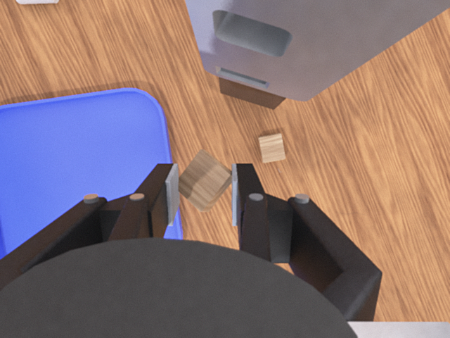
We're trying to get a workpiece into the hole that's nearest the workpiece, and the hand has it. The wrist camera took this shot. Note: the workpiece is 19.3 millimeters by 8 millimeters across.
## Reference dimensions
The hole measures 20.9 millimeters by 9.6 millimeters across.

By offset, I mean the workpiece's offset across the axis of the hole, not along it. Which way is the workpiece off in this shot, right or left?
It's off to the right.

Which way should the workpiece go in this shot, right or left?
It should go left.

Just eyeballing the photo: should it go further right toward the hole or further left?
It should go further left.

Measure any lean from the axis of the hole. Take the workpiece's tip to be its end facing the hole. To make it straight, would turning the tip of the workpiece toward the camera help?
No

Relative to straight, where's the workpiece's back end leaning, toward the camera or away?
It's leaning away from the camera.

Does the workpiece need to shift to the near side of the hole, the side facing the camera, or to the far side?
near

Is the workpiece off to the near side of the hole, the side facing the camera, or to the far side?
far

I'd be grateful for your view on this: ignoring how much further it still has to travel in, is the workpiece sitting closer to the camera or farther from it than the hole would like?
farther

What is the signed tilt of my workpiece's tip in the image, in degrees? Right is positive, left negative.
20°
